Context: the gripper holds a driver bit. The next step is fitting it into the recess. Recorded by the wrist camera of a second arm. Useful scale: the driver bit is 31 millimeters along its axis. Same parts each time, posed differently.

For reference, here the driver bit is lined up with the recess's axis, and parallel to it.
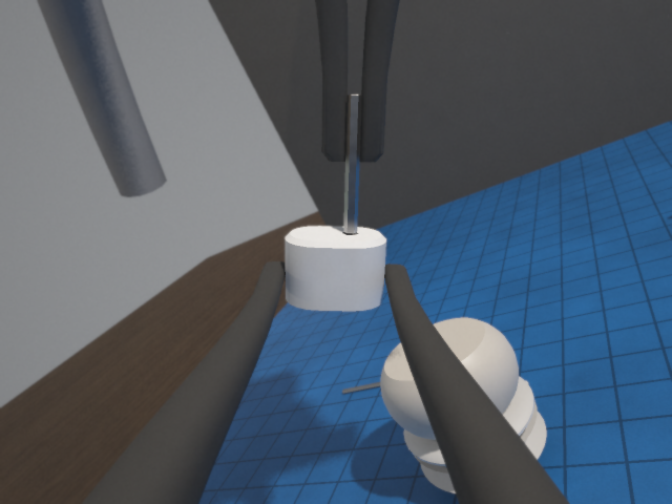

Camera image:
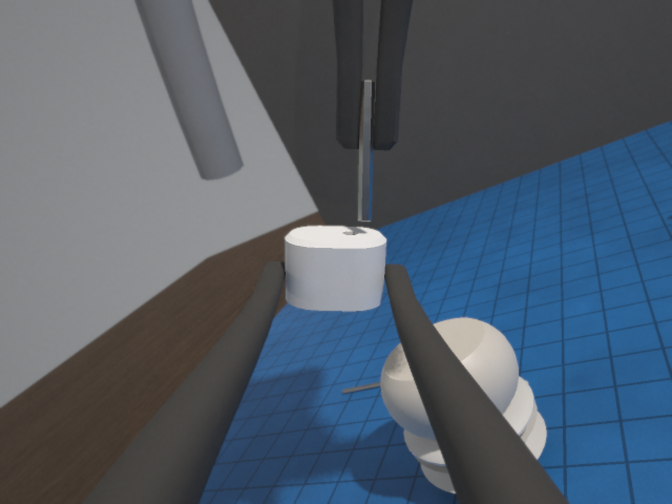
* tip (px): (364, 220)
